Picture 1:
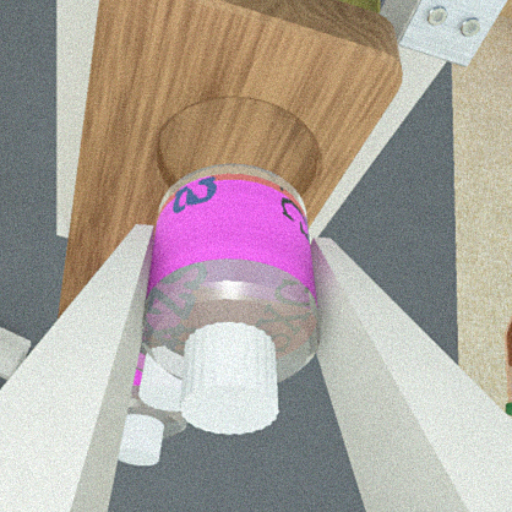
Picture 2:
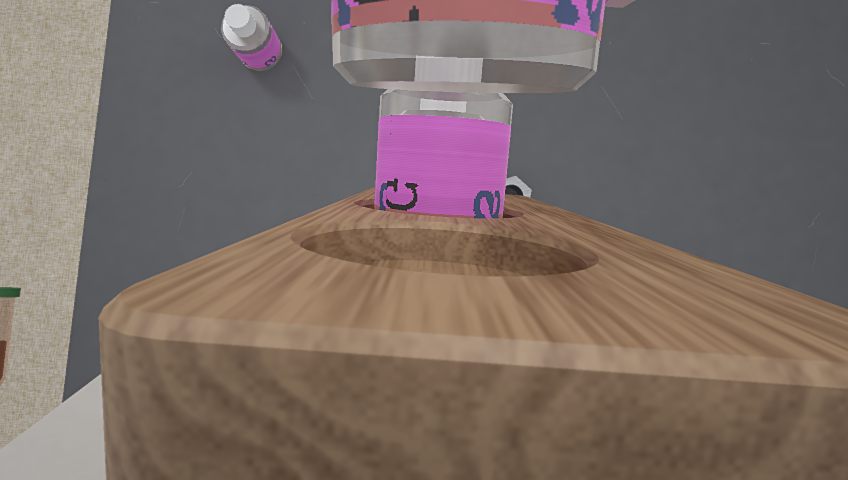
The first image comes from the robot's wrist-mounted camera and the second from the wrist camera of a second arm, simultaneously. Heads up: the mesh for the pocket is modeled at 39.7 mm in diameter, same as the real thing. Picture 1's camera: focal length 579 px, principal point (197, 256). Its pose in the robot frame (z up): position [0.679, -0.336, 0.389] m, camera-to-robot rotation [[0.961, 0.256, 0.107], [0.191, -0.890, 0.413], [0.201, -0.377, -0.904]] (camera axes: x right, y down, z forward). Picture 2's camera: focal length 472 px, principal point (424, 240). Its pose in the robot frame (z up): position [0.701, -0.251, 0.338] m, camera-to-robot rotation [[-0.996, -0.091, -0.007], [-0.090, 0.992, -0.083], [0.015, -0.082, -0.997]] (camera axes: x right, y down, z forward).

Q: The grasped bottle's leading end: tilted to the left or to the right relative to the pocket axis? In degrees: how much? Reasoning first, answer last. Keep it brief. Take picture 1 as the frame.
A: Leading end at (231, 217)
30 mm back along its center line: (230, 327)
If it were straight, that would be at (219, 335)
The difference has a component of 9.8 px to the right
At about 5.43 px/mm, that's 9.8 / 5.43 = 1.8 mm
Its tail end leans asin(1.8 / 30) = 3° that way, so its leading end points to the left
Answer: 3 degrees left
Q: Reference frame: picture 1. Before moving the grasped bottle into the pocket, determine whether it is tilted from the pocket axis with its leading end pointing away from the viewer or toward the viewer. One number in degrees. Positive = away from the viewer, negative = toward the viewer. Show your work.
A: Leading end at (231, 217)
30 mm back along its center line: (230, 327)
If it were straight, that would be at (219, 335)
The difference has a component of 8.3 px toward the viewer
At about 2.82 px/mm, that's 8.3 / 2.82 = 2.9 mm
Its tail end leans asin(2.9 / 30) = 6° that way, so its leading end points away from the viewer
Answer: +6
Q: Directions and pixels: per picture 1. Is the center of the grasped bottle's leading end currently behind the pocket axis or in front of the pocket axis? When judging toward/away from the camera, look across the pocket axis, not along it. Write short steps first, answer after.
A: Picture 1: leading end at (231, 217), pocket at (235, 168)
Picture 2: leading end at (461, 88), pocket at (443, 240)
Let g be the gap along the axis, d the offset away from picture 1's camera, and s the offset to the right in picture 1
s ≈ 0.3 mm
In picture 1 it looks 10.6 mm out along the axis: 0.68 g + 0.73 d = 10.6
In picture 2 it looks 19.4 mm out along the axis: 0.99 g + 0.15 d - 0.04 s = 19.4
Solving: g = 20.3 mm, d = -4.4 mm
Answer: In front
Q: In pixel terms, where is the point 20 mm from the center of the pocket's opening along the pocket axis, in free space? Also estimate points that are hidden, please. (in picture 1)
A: (229, 229)
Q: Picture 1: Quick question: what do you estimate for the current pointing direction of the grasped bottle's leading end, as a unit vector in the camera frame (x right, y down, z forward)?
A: [0.05, -0.72, 0.69]
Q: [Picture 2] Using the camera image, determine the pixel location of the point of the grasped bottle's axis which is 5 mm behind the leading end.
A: (463, 46)
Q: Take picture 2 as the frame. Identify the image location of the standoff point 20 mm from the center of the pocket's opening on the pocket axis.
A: (454, 95)
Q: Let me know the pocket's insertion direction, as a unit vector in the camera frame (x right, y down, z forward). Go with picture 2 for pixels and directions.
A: [-0.07, 0.98, 0.16]
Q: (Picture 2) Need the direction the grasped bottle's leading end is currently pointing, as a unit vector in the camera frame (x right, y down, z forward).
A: [-0.03, 0.96, 0.27]
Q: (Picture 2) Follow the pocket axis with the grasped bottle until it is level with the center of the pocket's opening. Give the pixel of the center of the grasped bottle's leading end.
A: (449, 245)
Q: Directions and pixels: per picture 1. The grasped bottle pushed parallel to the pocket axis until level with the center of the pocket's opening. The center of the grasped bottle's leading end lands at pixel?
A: (238, 154)
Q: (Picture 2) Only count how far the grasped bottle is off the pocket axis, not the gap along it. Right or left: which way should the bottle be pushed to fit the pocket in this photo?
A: It should be pushed to the left.
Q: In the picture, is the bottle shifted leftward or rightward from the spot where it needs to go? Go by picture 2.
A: It's shifted rightward.
